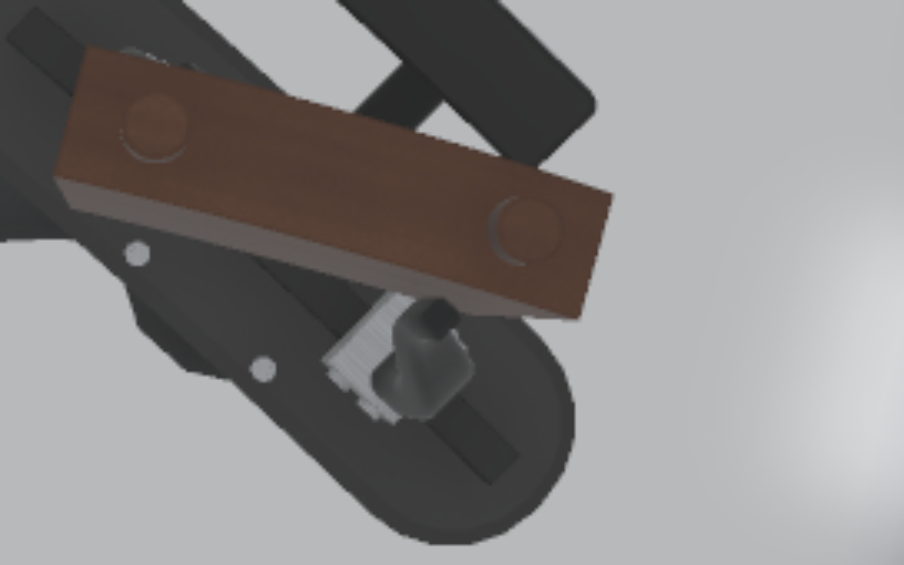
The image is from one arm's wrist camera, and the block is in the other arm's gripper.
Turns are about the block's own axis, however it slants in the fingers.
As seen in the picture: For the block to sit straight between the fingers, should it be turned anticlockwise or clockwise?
clockwise
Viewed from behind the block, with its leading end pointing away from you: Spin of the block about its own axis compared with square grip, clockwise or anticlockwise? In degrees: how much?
28.6 degrees clockwise
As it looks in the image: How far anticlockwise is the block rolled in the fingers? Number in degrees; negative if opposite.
28.6
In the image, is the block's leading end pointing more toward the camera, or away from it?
toward
